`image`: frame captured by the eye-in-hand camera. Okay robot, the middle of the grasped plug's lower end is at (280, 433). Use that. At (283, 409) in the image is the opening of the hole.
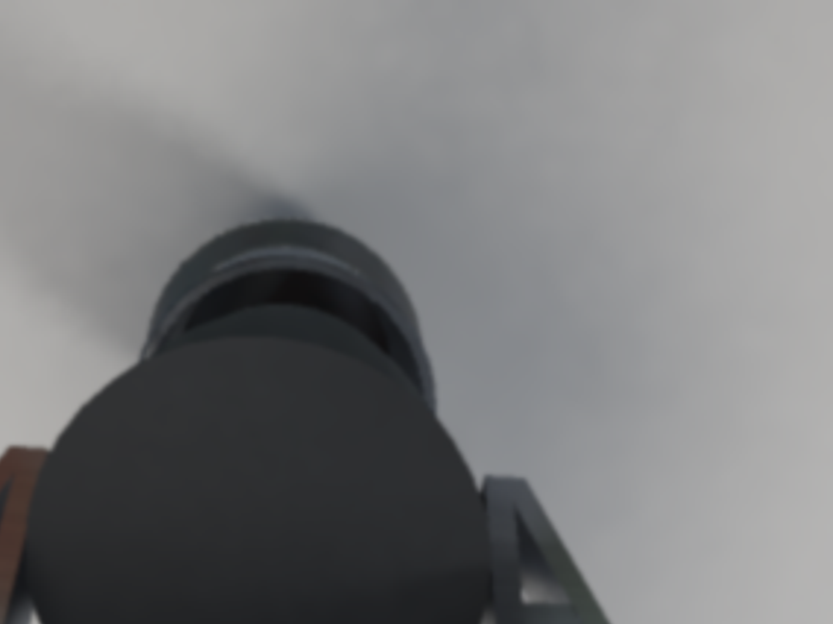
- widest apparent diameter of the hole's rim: 281 px
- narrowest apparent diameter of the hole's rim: 275 px
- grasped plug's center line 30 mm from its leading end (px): (259, 546)
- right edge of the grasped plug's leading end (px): (409, 433)
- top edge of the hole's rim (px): (282, 268)
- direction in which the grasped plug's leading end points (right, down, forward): [-0.03, -0.17, 0.98]

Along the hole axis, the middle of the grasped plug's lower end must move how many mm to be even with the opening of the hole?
Hard to tell from nearly end-on: about 0 to 10 mm. A side view would settle it.
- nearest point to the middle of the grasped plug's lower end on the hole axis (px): (283, 423)
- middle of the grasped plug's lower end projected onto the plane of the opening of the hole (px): (280, 419)

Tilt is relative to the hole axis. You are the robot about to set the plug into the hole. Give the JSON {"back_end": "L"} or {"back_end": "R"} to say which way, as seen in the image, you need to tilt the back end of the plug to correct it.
{"back_end": "R"}

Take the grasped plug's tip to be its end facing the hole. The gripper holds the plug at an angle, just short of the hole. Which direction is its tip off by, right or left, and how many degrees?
Right, 2 degrees

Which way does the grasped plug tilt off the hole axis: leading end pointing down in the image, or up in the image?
up

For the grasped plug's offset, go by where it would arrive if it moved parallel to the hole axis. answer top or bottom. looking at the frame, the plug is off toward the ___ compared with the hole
bottom

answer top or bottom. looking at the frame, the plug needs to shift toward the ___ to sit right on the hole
top
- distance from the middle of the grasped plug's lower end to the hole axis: 1.0 mm
